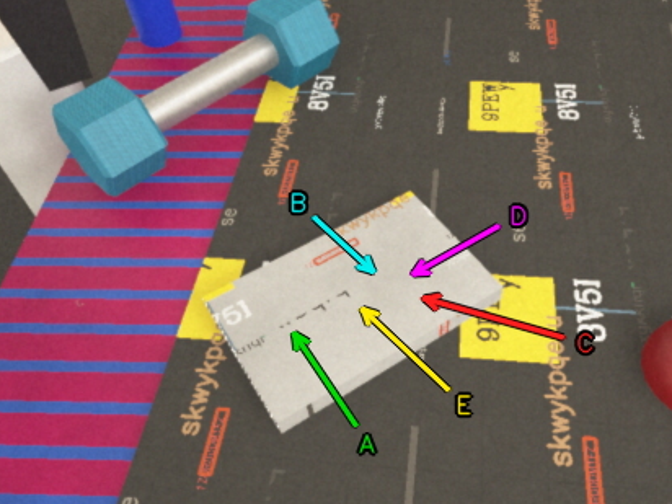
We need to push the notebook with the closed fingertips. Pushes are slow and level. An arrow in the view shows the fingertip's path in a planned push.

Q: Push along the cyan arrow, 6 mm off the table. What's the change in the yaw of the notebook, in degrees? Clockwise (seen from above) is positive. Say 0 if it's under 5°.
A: 17
